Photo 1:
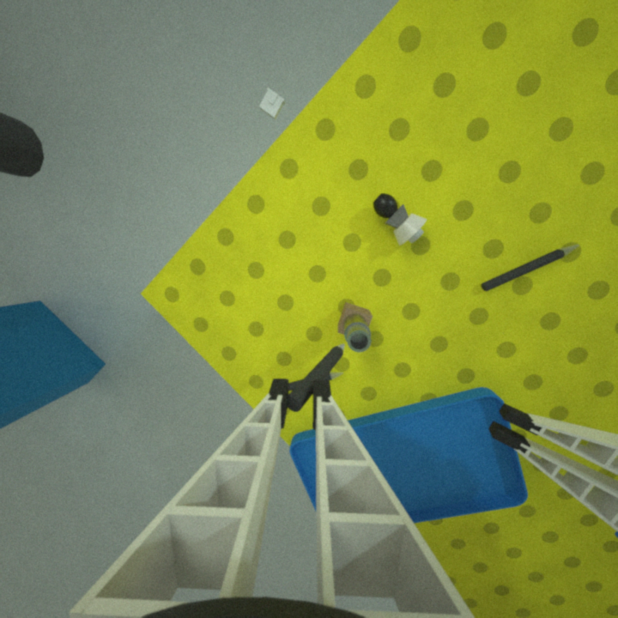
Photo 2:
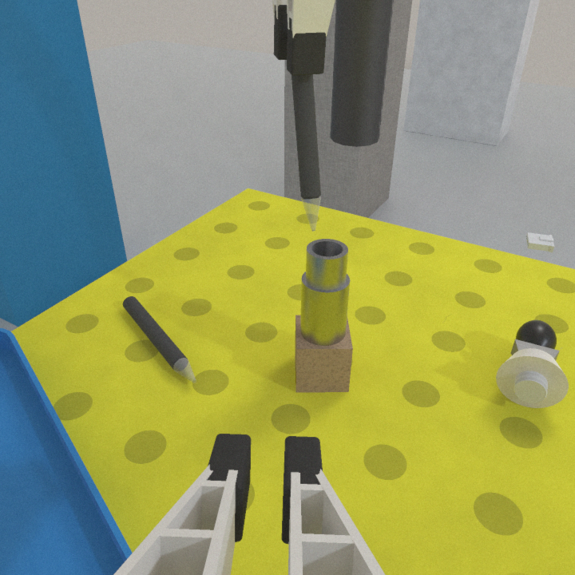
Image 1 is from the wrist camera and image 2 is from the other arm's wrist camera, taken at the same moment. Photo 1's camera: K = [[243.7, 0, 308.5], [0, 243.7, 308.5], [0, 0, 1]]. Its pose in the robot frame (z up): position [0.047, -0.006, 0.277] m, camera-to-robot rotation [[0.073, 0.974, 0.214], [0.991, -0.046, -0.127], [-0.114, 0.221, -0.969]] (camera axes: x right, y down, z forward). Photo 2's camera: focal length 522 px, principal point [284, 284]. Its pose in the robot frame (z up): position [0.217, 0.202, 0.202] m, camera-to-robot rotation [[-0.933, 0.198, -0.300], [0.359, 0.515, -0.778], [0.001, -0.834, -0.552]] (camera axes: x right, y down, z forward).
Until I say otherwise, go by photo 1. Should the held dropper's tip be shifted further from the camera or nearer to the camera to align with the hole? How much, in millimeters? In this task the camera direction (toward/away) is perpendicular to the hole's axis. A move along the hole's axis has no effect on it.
0 mm

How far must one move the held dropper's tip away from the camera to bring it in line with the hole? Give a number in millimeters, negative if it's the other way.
0

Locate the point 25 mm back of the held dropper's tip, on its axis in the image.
[333, 356]

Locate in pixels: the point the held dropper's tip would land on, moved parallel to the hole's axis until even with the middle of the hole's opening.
[343, 343]

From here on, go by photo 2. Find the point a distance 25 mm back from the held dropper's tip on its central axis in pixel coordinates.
[309, 178]

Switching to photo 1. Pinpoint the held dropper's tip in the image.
[343, 344]

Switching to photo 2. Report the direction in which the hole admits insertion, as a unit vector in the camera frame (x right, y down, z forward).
[0.00, 0.83, 0.55]

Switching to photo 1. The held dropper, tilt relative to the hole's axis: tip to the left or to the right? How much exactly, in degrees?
17.5 degrees right

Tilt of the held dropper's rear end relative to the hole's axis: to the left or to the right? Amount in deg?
17.5 degrees left

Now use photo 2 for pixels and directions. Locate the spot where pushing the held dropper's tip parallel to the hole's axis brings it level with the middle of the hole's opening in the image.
[313, 236]

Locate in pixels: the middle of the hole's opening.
[327, 248]

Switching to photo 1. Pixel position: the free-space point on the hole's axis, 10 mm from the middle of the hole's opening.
[360, 345]

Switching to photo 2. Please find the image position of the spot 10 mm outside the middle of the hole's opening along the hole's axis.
[328, 229]

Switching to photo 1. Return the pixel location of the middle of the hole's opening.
[359, 341]

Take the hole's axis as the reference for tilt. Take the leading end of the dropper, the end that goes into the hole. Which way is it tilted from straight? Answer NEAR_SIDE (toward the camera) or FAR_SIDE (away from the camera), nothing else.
FAR_SIDE

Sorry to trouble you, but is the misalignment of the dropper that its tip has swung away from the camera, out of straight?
Yes

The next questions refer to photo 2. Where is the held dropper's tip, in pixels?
[313, 230]
